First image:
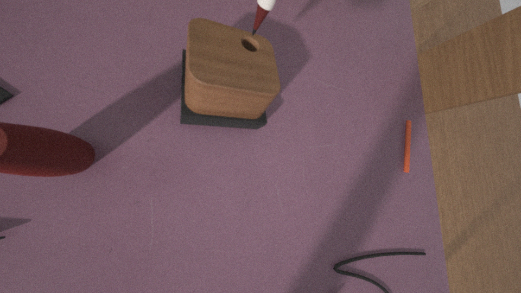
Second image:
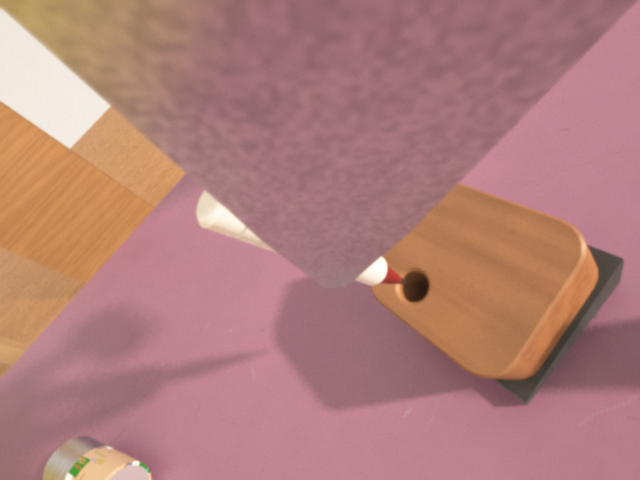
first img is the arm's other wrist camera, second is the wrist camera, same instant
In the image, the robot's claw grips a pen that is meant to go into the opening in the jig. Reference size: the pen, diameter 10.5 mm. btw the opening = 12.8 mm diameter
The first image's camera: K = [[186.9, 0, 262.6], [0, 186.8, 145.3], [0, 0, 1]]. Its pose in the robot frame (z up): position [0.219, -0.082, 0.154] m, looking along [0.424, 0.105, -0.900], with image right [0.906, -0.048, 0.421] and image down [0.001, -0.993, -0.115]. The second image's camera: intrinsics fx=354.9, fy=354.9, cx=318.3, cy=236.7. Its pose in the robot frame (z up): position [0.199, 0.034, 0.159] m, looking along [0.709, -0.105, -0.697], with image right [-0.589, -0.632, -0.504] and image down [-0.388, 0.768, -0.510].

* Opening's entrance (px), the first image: (250, 43)
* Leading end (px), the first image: (252, 35)
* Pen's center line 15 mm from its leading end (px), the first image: (260, 15)
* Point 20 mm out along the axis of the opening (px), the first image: (260, 19)
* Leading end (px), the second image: (405, 282)
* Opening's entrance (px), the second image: (412, 285)
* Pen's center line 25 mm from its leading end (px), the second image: (368, 268)
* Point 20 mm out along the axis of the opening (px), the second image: (386, 275)
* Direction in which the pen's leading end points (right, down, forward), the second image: [0.66, 0.29, 0.70]
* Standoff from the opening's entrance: 8 mm
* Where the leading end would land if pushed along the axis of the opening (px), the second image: (414, 286)
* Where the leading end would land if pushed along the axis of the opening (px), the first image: (249, 43)
